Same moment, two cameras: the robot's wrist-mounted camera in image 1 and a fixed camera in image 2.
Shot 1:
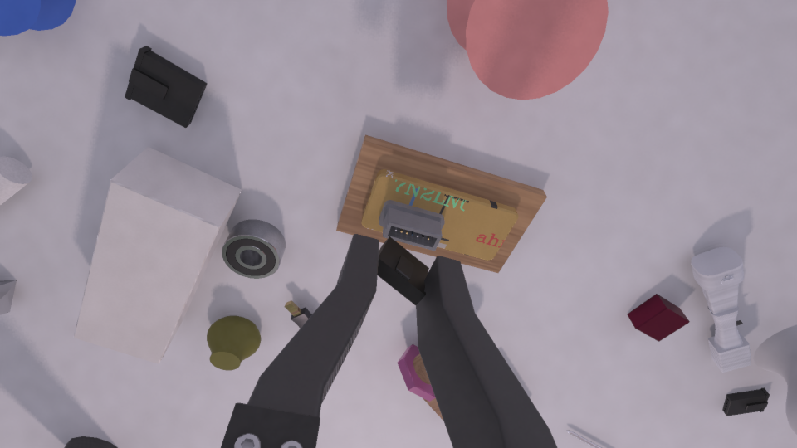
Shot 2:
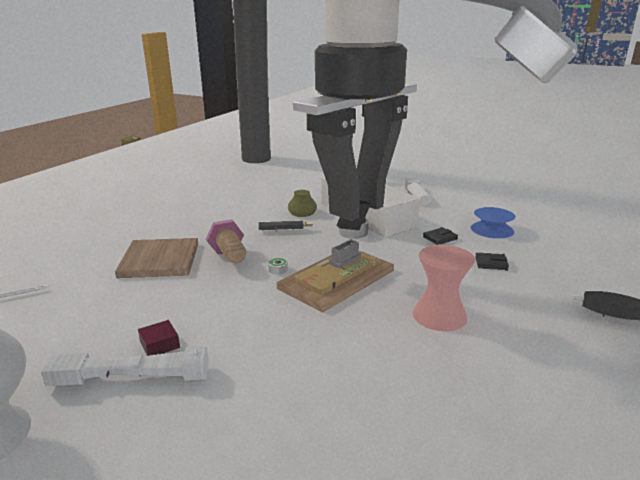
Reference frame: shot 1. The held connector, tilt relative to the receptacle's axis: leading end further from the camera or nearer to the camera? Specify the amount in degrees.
further, 19 deg
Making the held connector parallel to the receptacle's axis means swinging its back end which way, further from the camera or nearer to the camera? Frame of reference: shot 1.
further
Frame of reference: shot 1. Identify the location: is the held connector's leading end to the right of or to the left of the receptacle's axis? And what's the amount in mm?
left, 3 mm
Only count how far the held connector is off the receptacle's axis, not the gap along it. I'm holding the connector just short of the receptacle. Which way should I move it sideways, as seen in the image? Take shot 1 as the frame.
Right.
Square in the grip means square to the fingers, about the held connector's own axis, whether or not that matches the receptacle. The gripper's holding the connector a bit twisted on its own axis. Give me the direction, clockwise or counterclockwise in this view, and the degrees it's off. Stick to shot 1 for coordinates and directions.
Clockwise, 20°
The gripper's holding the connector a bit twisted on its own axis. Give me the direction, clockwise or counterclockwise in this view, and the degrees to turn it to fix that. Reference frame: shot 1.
Counterclockwise, 20°
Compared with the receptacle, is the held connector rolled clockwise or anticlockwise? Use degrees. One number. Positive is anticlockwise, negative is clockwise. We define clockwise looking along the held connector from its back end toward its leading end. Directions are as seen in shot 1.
-18
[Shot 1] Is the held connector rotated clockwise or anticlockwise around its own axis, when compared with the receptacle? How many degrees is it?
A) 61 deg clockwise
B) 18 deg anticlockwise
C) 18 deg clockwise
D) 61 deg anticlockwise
C
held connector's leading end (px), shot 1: [405, 256]
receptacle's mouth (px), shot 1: [412, 236]
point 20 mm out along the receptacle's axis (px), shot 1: [413, 267]
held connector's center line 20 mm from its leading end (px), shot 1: [398, 276]
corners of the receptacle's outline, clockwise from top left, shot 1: [391, 225], [437, 238], [432, 247], [387, 235]
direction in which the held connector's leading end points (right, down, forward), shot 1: [0.15, -0.29, 0.95]
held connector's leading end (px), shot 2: [347, 228]
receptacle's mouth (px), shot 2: [345, 244]
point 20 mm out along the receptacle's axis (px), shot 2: [345, 222]
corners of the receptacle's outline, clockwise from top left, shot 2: [334, 248], [351, 239], [356, 241], [339, 250]
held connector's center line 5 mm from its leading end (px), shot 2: [350, 222]
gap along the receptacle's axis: 14 mm
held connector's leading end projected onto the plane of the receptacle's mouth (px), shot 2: [347, 243]
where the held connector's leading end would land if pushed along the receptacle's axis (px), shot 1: [405, 235]
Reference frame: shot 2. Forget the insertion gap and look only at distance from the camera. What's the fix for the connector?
Move it toward the camera.
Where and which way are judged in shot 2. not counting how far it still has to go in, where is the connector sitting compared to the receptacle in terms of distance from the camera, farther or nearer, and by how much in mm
farther, 3 mm
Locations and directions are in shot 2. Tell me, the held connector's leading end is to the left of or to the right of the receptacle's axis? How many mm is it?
right, 2 mm
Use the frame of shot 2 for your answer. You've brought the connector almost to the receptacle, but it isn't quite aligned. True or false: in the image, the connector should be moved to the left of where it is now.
True
